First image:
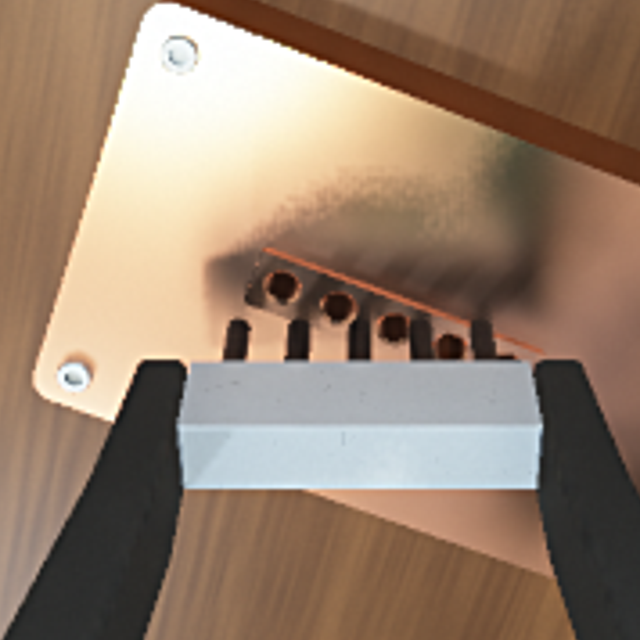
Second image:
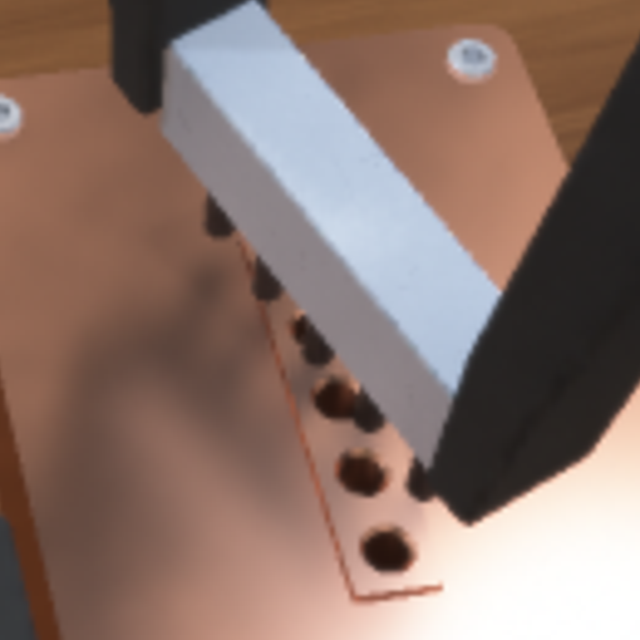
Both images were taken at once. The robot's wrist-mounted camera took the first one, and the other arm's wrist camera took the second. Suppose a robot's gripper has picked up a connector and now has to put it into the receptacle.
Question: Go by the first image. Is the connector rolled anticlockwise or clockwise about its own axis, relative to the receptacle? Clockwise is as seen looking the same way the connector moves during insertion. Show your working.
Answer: Across its leading end, its midline runs from x=227, y=328 to x=492, y=328
Matched to the receptacle, that would run from x=233, y=288 to x=481, y=366
So it's rolled about 21° anticlockwise
Answer: Anticlockwise
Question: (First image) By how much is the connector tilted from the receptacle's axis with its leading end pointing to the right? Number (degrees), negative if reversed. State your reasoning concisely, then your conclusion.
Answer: Leading end at x=359, y=328
20 mm back along its center line: x=359, y=420
If it were straight, that would be at x=349, y=404
The difference has a component of 12.0 px to the right
At about 8.46 px/mm, that's 12.0 / 8.46 = 1.4 mm
Its tail end leans asin(1.4 / 20) = 4° that way, so its leading end points to the left
Answer: -4
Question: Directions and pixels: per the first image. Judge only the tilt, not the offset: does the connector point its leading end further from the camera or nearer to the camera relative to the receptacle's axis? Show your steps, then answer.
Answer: If it were straight, the connector would be seen about 27° from end-on
It's seen about 33° from end-on
Its tail end leans 33 - 27 = 6° further from the camera, so its leading end points nearer to the camera
Answer: Nearer
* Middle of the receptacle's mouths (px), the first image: x=394, y=329
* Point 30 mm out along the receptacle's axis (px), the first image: x=384, y=451
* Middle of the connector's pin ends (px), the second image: x=318, y=351
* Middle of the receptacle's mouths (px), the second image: x=338, y=398
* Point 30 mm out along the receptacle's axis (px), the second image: x=399, y=191
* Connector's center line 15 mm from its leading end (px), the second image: x=335, y=267
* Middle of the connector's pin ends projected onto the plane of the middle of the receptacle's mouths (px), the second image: x=315, y=359
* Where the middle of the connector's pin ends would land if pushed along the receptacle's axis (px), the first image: x=360, y=323
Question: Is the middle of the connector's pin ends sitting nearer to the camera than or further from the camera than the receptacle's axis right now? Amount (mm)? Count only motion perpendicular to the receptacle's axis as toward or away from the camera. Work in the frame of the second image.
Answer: 3.5 mm further
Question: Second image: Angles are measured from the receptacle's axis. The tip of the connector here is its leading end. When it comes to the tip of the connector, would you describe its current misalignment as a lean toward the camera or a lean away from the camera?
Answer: Away
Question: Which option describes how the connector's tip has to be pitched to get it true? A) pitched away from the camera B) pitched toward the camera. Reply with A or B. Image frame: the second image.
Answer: B
